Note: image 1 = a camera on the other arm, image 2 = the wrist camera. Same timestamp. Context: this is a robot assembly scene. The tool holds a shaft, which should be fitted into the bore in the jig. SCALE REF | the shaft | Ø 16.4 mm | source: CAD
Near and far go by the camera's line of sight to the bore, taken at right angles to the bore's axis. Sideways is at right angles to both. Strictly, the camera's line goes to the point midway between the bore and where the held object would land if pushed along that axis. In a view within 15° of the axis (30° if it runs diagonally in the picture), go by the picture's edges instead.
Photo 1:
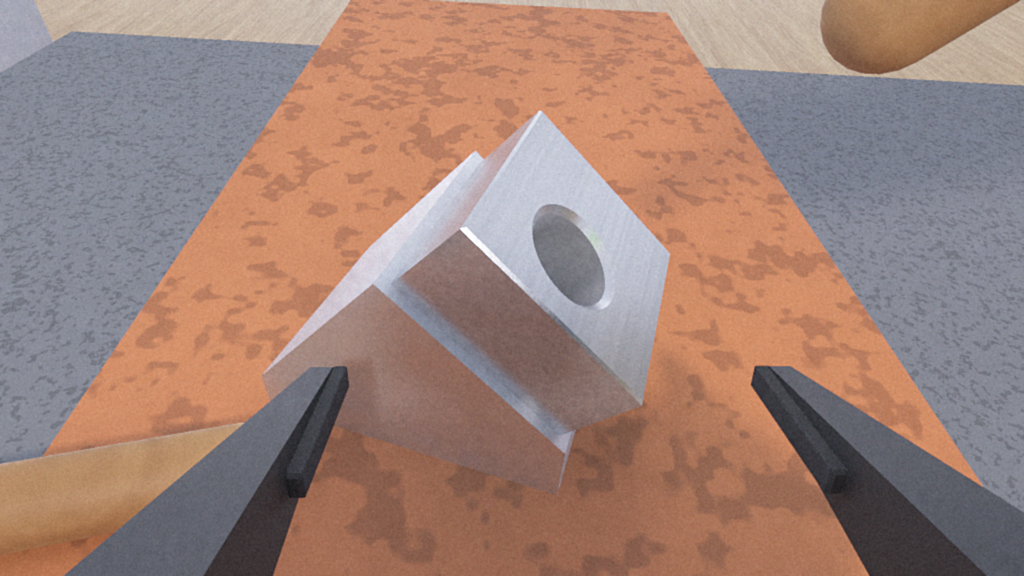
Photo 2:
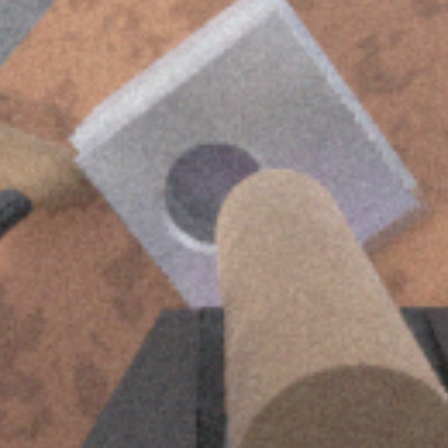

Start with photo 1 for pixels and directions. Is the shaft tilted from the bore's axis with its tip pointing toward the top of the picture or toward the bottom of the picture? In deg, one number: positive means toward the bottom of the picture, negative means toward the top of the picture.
-1

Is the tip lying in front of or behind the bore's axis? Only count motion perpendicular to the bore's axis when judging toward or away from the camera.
Behind

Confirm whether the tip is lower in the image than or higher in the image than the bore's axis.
Higher

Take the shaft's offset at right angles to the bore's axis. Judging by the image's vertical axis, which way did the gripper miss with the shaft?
Up

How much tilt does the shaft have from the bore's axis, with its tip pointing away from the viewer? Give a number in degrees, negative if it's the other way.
-1

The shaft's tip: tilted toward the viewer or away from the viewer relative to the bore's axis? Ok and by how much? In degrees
1° toward

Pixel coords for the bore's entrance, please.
(575, 255)

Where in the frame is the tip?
(828, 50)

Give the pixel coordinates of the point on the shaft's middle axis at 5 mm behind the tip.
(863, 27)

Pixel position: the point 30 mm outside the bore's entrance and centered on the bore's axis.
(715, 168)

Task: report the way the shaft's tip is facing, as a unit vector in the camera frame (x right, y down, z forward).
[-0.67, 0.42, 0.61]

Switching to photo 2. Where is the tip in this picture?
(274, 216)

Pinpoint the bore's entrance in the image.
(216, 195)

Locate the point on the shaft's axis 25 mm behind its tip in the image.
(291, 271)

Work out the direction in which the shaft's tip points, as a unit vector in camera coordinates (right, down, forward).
[-0.04, -0.20, 0.98]

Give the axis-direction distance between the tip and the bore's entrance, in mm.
49.7

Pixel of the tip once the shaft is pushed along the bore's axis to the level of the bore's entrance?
(258, 151)

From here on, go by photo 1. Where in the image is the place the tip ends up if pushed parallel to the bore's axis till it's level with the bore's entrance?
(581, 216)
